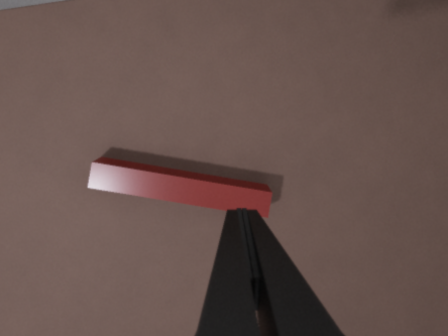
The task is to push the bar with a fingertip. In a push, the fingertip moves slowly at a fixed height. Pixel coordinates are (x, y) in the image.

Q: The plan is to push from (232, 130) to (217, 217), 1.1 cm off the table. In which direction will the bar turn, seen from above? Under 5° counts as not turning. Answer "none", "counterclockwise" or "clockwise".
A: clockwise
